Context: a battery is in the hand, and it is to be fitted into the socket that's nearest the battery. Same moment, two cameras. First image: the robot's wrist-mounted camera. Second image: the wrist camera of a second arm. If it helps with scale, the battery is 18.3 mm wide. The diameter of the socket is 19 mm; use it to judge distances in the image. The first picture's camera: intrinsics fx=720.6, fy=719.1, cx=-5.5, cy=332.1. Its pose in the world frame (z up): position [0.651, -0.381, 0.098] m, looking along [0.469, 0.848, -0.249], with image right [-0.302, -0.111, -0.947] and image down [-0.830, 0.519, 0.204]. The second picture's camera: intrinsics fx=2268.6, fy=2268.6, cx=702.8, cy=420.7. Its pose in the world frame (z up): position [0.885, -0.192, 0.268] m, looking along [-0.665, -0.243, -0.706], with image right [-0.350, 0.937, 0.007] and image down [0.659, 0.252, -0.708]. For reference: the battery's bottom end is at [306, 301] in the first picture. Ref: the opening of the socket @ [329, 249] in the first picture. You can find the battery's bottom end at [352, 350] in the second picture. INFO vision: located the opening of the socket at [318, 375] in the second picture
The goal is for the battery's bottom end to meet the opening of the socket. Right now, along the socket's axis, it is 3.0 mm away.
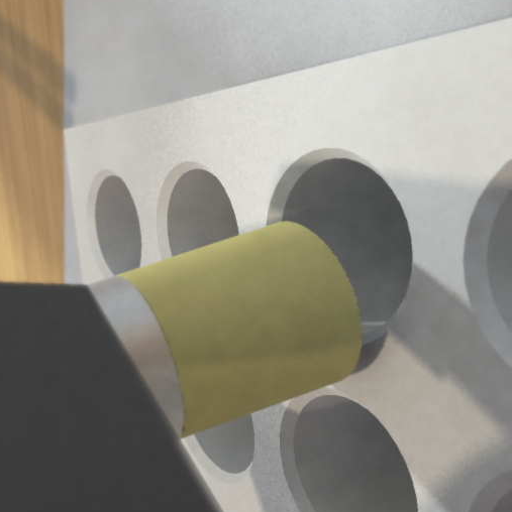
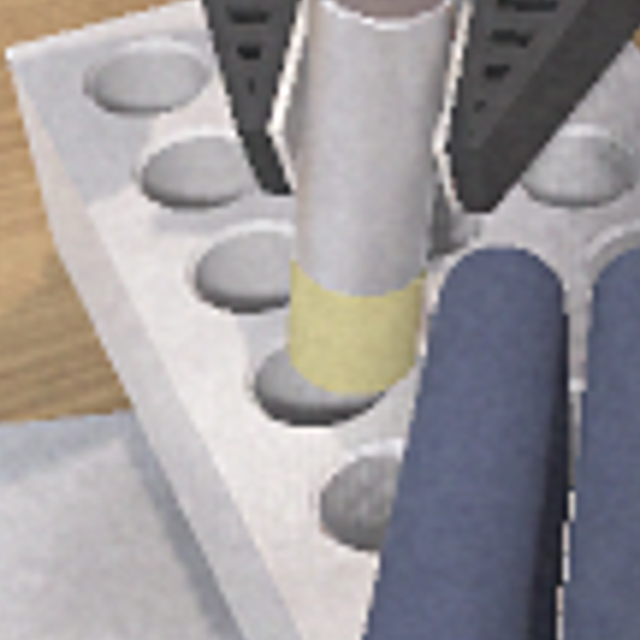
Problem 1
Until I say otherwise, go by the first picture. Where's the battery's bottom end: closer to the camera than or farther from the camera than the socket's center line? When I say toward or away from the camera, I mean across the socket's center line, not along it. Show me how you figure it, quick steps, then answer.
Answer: The first picture: tip at [306, 301], socket at [329, 249]
The second picture: tip at [352, 350], socket at [318, 375]
Let g be the gap along the axis, d the offset away from the first picture's camera, and s the offset downward in the first picture
s ≈ 4.9 mm
In the first picture it looks 3.3 mm out along the axis: 0.77 g + 0.64 d - 0.02 s = 3.3
In the second picture it looks 2.8 mm out along the axis: 0.73 g - 0.6 d + 0.33 s = 2.8
Solving: g = 3.0 mm, d = 1.7 mm
Answer: Farther

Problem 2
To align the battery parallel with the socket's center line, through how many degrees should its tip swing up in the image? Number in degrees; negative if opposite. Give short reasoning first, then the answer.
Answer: Tip at [306, 301]
10 mm back along its center line: [222, 330]
If it were straight, that would be at [225, 320]
The difference has a component of 9.9 px down in the image
At about 9.45 px/mm, that's 9.9 / 9.45 = 1.0 mm
Its back end leans asin(1.0 / 10) = 6° that way, so its tip points up in the image
Answer: -6

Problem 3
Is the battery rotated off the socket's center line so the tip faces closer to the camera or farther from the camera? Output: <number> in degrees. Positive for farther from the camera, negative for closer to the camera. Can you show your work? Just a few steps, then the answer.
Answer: Tip at [306, 301]
10 mm back along its center line: [222, 330]
If it were straight, that would be at [225, 320]
The difference has a component of 6.7 px farther from the camera
At about 5.23 px/mm, that's 6.7 / 5.23 = 1.3 mm
Its back end leans asin(1.3 / 10) = 7° that way, so its tip points closer to the camera
Answer: -7

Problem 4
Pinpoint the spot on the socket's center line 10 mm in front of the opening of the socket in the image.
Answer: [249, 266]

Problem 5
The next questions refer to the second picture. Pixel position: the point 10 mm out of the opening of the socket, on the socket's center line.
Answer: [310, 323]

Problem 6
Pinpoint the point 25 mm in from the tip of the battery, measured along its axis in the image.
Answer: [363, 220]

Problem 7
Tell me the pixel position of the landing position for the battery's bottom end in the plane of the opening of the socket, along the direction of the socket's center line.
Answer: [354, 365]

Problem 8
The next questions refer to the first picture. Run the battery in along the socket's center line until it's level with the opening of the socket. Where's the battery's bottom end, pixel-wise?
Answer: [329, 296]
